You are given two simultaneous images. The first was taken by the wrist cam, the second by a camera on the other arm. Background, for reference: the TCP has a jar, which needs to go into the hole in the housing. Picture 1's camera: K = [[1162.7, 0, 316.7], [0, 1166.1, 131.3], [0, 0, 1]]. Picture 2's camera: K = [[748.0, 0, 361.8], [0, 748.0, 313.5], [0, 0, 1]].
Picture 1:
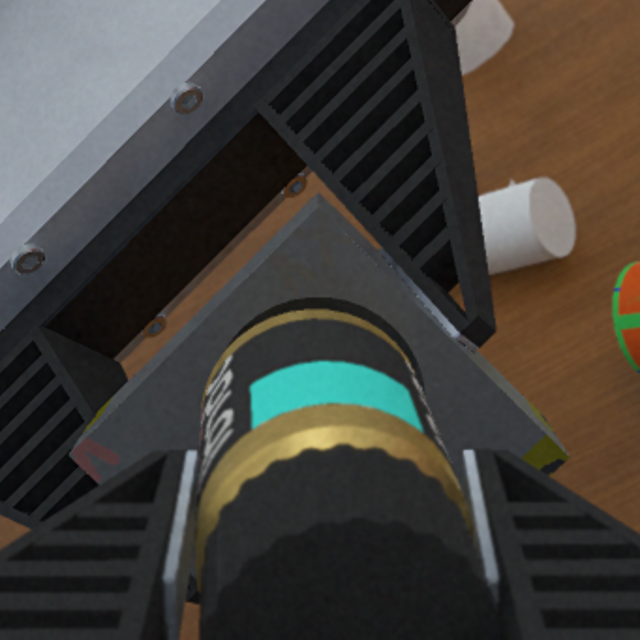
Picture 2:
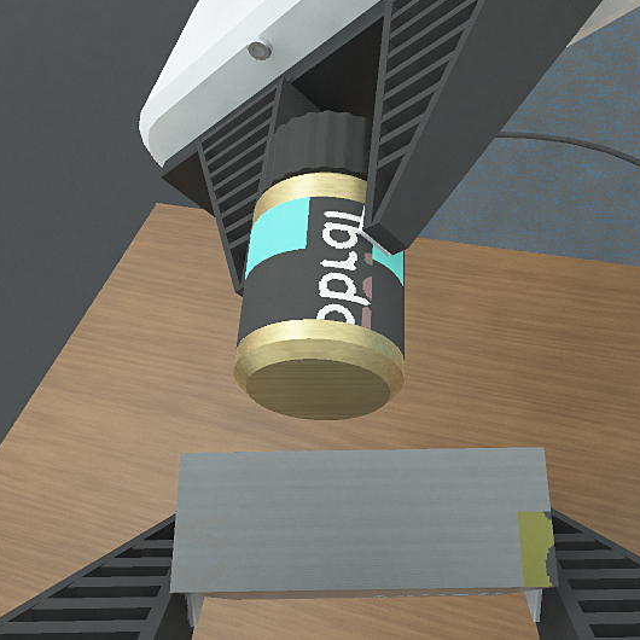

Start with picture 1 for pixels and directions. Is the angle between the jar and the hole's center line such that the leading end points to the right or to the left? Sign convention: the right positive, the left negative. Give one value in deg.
-4.9

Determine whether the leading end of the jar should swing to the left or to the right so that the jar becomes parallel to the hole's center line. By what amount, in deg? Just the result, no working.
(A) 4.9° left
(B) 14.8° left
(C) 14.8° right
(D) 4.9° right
D

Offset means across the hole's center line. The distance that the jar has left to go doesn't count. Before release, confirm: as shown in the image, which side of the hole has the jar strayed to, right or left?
Left

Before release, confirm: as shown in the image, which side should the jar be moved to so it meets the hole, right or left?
Right

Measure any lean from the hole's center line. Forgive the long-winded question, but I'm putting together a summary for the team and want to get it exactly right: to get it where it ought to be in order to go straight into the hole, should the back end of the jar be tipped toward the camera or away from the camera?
Toward

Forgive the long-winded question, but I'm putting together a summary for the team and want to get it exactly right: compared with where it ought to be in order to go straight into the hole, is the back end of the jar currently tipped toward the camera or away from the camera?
Away

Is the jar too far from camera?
No

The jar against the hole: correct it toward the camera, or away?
away

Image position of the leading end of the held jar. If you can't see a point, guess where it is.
[311, 407]

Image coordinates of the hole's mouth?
[318, 403]

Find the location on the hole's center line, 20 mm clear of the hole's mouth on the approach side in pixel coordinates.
[317, 458]

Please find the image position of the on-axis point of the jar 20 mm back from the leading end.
[325, 495]

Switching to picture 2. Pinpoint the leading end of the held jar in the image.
[318, 392]

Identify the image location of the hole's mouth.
[330, 475]

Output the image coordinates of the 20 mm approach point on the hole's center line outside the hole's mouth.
[330, 344]

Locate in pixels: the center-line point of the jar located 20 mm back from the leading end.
[325, 278]

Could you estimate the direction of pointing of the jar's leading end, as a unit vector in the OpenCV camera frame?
[-0.03, 0.86, -0.51]

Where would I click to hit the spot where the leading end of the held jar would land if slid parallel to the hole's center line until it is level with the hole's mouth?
[317, 472]

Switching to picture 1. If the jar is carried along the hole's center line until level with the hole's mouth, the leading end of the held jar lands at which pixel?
[311, 379]

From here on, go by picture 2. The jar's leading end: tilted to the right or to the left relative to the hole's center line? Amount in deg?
2.8° left

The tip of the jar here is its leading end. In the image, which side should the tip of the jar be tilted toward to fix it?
Right

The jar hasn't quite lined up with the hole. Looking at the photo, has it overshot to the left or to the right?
It has overshot to the left.

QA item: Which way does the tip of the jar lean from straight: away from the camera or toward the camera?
The tip leans 8.9° toward the camera.
